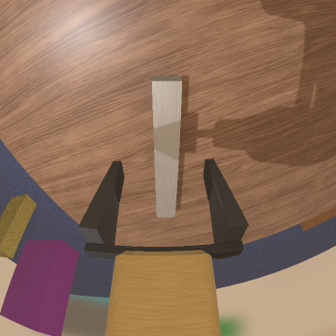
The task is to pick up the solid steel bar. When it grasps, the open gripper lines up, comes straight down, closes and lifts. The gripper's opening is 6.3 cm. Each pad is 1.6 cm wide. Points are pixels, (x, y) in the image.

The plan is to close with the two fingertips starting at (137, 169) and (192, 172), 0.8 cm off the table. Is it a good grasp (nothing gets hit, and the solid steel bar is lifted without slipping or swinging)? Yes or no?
Yes
